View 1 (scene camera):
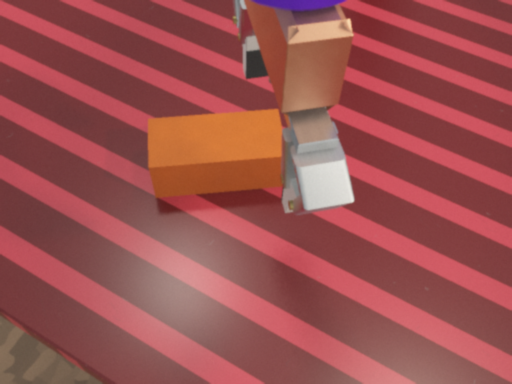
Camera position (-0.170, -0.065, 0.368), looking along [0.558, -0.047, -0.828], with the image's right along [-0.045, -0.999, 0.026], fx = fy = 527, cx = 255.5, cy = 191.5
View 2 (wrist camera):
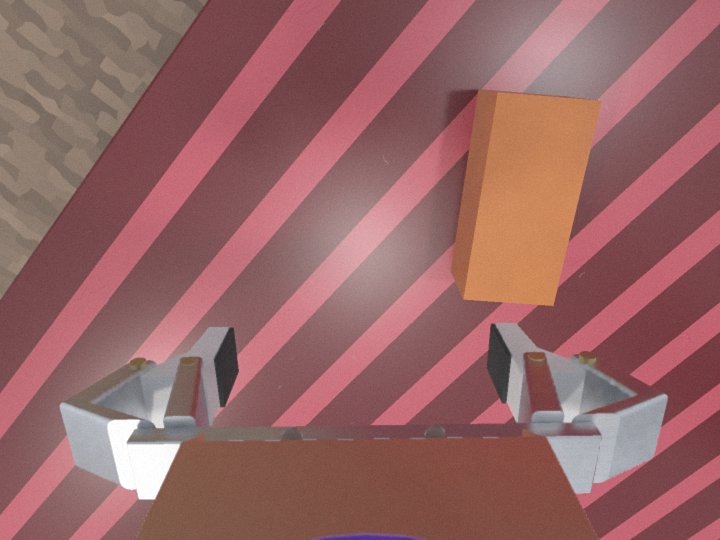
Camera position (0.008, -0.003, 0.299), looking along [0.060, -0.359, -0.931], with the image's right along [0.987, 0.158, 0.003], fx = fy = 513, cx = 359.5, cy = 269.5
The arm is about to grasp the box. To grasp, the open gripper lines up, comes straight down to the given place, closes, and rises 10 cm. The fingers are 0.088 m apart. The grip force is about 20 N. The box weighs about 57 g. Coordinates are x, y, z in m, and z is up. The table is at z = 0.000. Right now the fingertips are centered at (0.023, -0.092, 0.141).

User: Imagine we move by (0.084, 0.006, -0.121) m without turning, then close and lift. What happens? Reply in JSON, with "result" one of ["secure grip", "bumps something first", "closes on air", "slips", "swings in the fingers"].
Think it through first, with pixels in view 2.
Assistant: Open fingertips: (431, 253) and (584, 251)
Their height above the table: 0.021 m
Way in: clear.
The fingers overlap it by 0.021 m from their tips.
Width at the pads: 0.051 m
Once gripped, the pads press on it about 5° from head-on.
Weight: about 57 g
Center of mass: (516, 197), 0.032 m horizontally from the middle of where it's gripped
The pads can hold that.
Answer: {"result": "secure grip"}
